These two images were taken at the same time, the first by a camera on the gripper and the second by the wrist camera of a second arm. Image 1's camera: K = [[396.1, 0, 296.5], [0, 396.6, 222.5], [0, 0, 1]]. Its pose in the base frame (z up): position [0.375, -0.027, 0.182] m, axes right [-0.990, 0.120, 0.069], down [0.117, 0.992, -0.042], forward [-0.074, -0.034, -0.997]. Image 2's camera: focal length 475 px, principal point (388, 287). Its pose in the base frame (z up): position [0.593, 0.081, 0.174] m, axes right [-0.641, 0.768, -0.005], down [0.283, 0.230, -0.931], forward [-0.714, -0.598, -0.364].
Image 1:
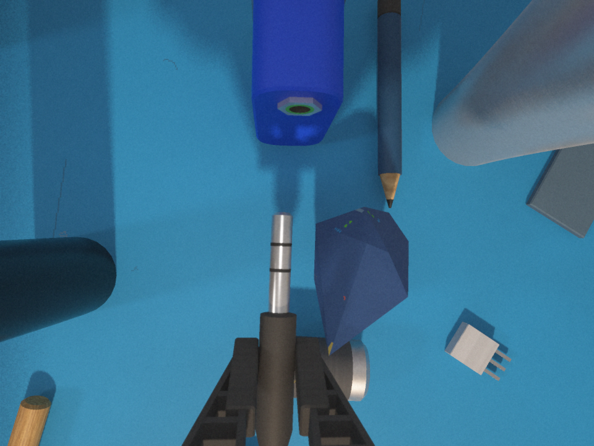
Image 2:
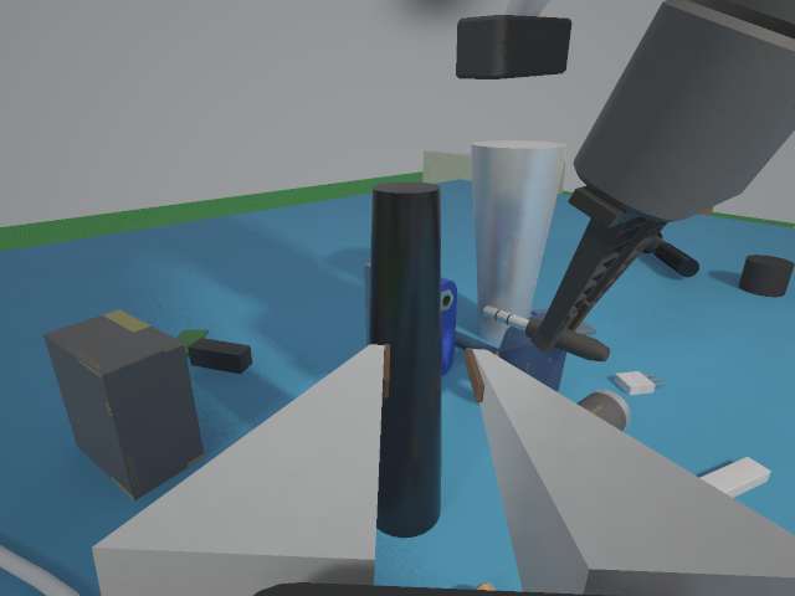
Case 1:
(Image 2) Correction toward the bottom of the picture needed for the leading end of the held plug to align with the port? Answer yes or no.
Yes
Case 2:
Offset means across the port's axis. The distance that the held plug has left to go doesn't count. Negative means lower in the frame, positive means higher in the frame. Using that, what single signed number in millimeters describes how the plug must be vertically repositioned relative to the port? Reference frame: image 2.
-2.7 mm
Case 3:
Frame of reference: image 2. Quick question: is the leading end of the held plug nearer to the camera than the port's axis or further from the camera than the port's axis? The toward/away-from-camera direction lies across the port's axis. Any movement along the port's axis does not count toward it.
Nearer
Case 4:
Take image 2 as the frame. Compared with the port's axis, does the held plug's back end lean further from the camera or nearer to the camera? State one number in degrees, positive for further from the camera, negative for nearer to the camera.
-2
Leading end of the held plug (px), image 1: (282, 212)
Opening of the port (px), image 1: (299, 109)
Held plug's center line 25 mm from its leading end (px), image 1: (279, 297)
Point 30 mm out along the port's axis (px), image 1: (298, 203)
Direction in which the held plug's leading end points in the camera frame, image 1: [0.04, -1.00, 0.06]
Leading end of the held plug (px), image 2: (485, 310)
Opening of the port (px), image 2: (446, 300)
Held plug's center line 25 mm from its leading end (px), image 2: (523, 324)
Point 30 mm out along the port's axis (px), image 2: (485, 315)
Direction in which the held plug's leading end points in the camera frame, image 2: [-0.66, -0.26, 0.71]
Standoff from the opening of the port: 3.34 cm
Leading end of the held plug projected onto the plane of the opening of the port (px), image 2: (441, 294)
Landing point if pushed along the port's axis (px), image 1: (284, 102)
